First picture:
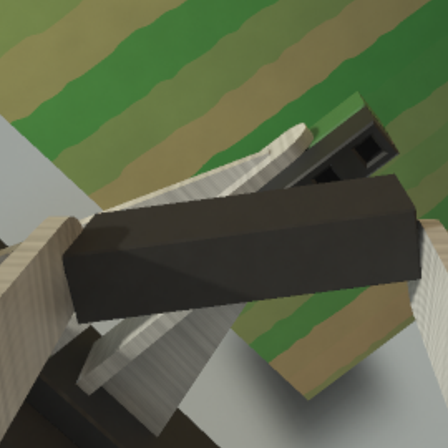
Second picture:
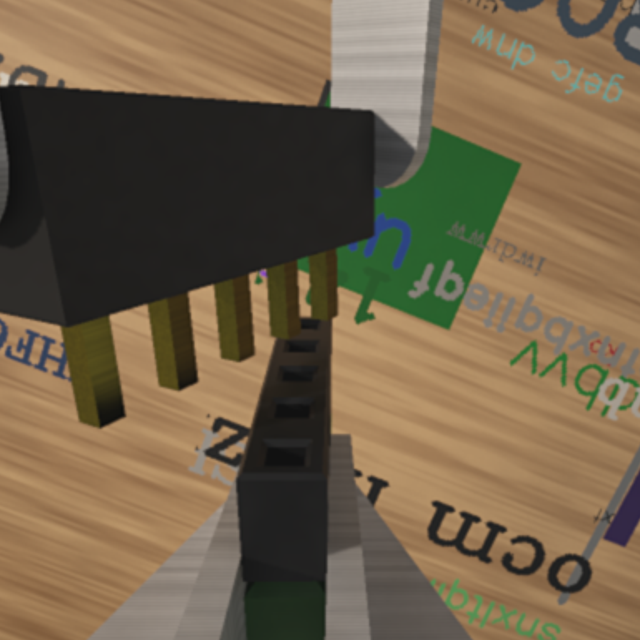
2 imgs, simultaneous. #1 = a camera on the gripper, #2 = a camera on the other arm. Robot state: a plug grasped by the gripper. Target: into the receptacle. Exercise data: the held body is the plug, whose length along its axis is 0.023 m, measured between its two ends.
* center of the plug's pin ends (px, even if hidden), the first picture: [253, 200]
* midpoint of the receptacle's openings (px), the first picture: [288, 211]
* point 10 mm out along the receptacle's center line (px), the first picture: [288, 239]
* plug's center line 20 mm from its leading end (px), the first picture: [245, 257]
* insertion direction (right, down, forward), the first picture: [-0.02, -0.29, 0.96]
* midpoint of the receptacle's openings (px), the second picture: [297, 373]
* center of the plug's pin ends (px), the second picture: [238, 356]
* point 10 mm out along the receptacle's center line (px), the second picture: [295, 279]
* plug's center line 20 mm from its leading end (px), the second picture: [219, 140]
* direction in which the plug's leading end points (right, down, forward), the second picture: [0.01, 0.93, 0.36]
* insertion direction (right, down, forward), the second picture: [-0.02, 0.92, 0.39]
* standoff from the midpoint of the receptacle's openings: 2.7 mm
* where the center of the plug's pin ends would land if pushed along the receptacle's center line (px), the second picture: [239, 382]
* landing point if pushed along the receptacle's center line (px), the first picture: [254, 194]

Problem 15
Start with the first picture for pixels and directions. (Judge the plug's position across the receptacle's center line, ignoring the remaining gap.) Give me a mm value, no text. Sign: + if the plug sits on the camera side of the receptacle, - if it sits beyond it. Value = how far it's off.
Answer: 2.5

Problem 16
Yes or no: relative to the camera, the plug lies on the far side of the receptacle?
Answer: No

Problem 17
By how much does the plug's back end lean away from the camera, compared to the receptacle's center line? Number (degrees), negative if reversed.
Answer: -3

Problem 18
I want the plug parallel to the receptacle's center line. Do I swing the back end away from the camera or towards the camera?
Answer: away

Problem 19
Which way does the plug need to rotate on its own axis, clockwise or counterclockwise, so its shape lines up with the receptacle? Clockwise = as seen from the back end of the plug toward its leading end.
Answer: counterclockwise

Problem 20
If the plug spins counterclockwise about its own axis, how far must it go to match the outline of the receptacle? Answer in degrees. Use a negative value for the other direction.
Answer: 31

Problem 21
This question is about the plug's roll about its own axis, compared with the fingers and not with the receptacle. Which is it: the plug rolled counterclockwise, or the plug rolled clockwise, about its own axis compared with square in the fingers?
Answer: counterclockwise

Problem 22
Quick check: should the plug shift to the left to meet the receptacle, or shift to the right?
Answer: It should shift to the right.
